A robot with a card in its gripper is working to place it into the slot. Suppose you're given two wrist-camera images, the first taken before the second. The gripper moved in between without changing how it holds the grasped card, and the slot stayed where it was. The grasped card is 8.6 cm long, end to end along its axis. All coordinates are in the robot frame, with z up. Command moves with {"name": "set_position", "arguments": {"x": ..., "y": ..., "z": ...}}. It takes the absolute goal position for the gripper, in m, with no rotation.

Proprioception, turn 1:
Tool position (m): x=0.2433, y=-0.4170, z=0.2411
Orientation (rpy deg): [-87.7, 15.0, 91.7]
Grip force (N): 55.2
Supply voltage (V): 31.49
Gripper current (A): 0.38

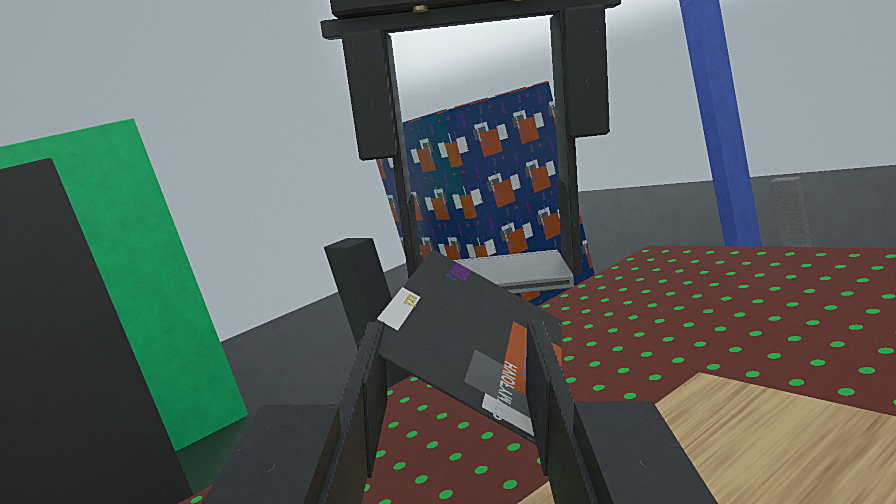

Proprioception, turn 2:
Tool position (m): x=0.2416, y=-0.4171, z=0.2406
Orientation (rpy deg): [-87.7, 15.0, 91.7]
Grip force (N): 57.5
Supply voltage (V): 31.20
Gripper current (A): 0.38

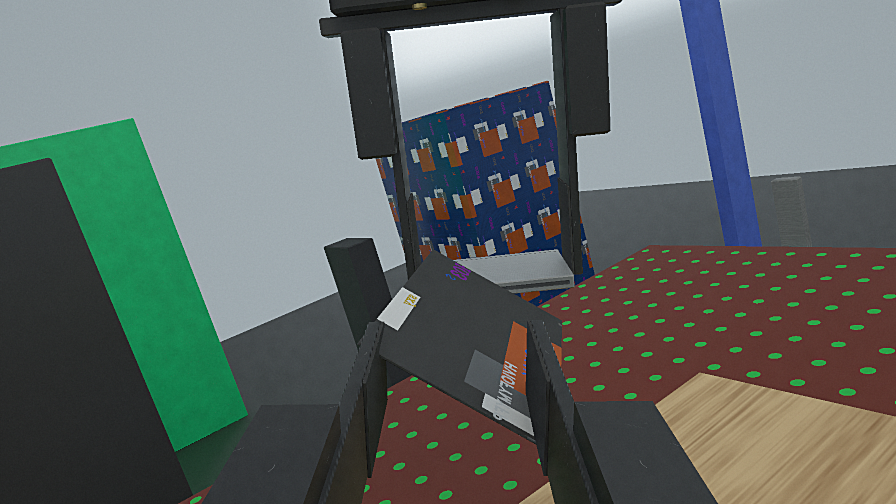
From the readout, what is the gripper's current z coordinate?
0.2406 m
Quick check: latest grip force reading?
57.5 N
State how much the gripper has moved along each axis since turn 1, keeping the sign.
x=-0.0017, y=-0.0001, z=-0.0005
